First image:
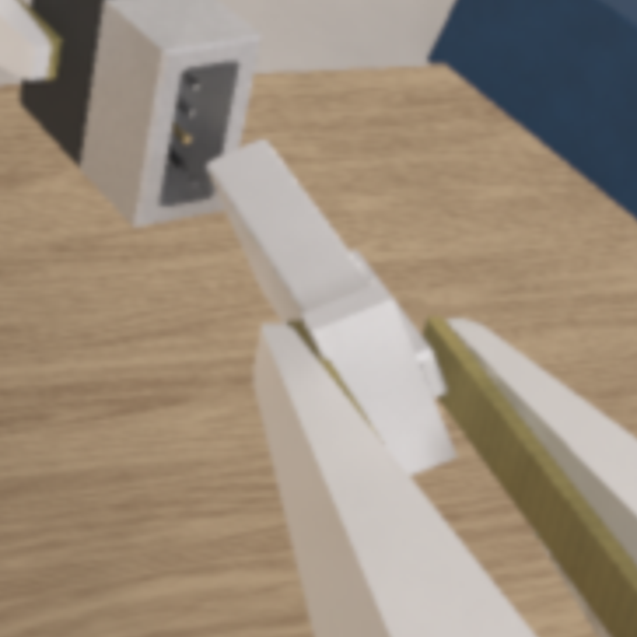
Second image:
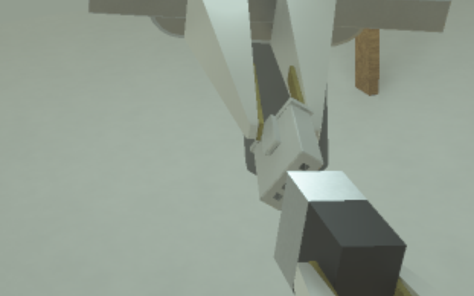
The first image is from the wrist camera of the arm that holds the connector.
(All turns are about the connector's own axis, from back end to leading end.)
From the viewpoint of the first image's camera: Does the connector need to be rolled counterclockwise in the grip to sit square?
no
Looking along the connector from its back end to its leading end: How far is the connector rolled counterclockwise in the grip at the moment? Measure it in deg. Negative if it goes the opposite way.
+27
